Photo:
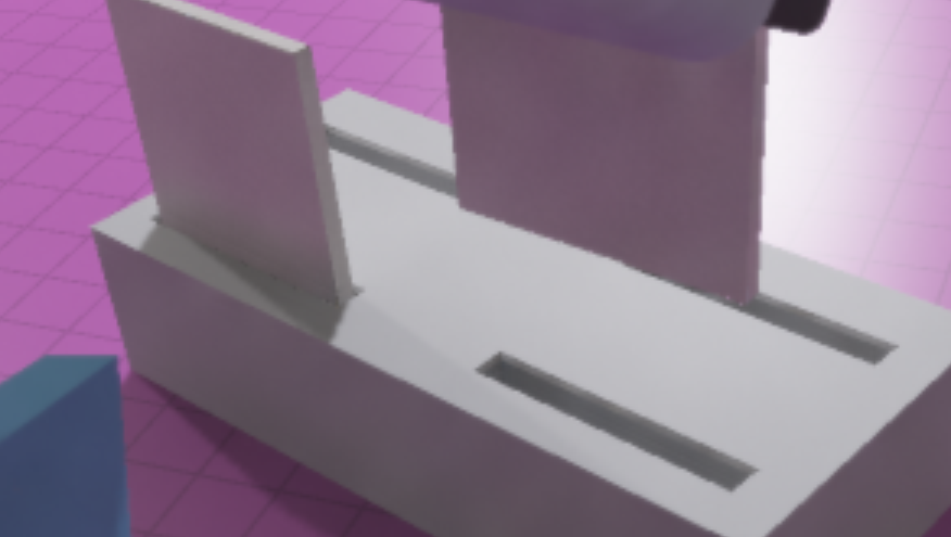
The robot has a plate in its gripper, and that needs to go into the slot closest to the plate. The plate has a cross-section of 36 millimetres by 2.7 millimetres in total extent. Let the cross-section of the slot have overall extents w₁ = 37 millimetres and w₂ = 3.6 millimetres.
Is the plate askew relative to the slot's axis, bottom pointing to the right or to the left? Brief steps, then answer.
Bottom at [602, 249]
20 mm back along its center line: [597, 79]
If it were straight, that would be at [592, 77]
The difference has a component of 5.6 px to the right
At about 10.15 px/mm, that's 5.6 / 10.15 = 0.6 mm
Its rear end leans asin(0.6 / 20) = 2° that way, so its bottom points to the left
=> Left

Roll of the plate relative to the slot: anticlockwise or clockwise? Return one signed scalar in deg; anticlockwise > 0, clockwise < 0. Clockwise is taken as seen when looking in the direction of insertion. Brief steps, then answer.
Across its bottom, its midline runs from [465, 204] to [752, 299]
Matched to the slot, that would run from [478, 195] to [740, 310]
So it's rolled about 7° anticlockwise
=> 7
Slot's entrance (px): [609, 417]
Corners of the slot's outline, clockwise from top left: [480, 369], [500, 355], [752, 470], [732, 488]
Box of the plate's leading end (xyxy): [458, 198, 758, 306]
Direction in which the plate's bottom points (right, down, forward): [0.03, 0.76, 0.65]
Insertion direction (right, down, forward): [0.06, 0.78, 0.63]
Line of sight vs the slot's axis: 52°
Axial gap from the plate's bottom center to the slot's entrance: 21.7 mm
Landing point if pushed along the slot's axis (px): [612, 411]
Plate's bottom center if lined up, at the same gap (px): [599, 255]
